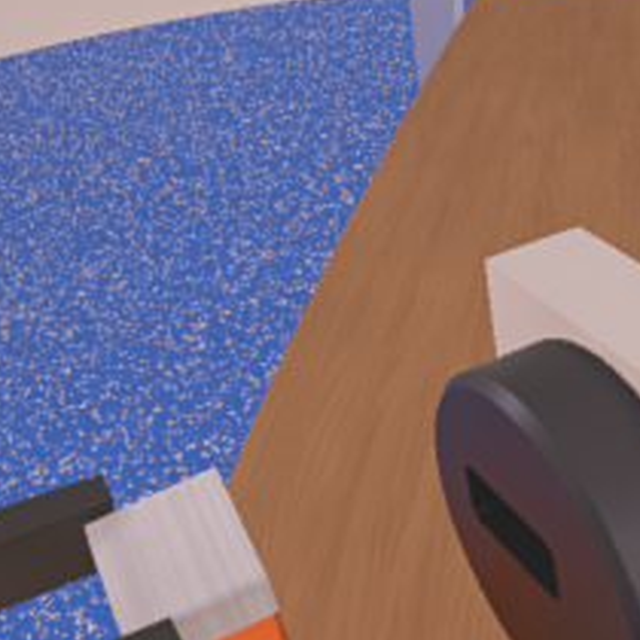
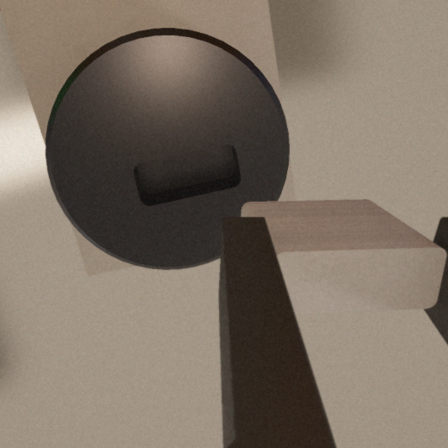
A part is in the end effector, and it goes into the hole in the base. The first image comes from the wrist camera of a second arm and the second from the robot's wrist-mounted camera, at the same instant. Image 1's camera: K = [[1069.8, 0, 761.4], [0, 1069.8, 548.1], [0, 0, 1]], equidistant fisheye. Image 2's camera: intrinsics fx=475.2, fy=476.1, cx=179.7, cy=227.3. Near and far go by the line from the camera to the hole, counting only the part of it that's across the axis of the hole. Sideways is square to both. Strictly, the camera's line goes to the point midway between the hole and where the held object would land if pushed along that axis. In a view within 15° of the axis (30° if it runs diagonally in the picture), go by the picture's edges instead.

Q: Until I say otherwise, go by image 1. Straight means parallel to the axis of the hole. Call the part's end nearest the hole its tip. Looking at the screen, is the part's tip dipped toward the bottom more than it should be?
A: Yes
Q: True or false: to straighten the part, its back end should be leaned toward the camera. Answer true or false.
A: true
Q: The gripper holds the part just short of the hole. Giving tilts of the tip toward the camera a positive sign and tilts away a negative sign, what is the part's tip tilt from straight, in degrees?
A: +2°
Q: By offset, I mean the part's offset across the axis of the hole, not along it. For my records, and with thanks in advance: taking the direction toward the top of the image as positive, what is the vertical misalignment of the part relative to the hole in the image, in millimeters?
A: +18.9 mm
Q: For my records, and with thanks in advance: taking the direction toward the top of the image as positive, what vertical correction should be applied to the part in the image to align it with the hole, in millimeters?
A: -18.9 mm
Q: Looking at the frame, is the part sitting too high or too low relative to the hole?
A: Too high
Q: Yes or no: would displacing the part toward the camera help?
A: Yes
